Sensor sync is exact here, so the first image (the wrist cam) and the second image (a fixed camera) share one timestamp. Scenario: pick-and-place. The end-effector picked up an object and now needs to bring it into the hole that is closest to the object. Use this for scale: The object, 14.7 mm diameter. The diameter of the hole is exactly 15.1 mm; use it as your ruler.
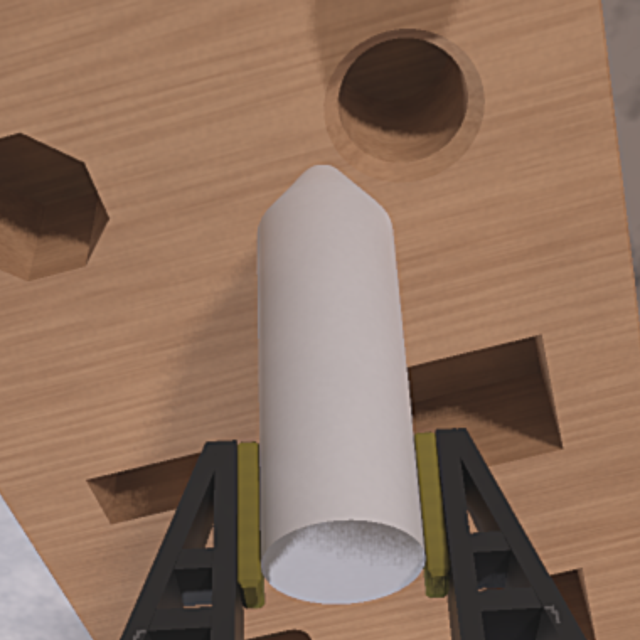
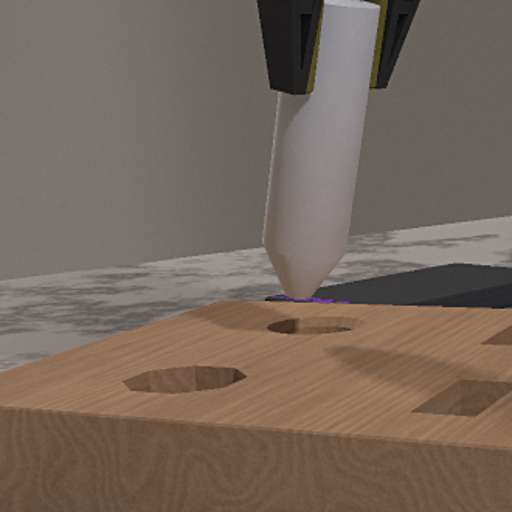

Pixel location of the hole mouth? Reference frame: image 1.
(404, 109)
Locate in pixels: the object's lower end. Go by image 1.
(322, 181)
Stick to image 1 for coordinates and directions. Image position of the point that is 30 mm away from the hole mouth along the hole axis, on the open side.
(432, 248)
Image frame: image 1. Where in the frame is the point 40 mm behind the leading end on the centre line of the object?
(338, 474)
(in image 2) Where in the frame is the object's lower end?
(298, 294)
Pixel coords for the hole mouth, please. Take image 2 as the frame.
(315, 325)
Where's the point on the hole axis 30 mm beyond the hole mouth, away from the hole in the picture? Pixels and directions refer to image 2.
(307, 161)
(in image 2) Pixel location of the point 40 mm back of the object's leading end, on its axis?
(327, 63)
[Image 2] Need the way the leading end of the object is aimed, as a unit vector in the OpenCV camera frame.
[-0.13, 0.90, 0.42]
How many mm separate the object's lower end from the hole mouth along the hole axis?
7.5 mm
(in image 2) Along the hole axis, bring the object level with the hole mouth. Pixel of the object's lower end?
(300, 336)
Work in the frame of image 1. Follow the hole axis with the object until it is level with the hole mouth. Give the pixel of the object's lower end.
(319, 149)
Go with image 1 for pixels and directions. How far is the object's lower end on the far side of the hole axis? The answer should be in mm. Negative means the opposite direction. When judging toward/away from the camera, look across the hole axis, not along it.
3.4
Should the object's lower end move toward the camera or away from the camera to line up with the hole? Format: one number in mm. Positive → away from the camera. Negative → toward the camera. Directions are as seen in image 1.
-3.4
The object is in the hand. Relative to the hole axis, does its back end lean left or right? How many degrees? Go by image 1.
left, 2.2°
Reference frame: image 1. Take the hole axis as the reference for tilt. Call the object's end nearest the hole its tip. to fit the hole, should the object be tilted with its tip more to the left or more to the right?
left
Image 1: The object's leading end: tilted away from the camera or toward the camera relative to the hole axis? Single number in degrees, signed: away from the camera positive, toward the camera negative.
-13.4
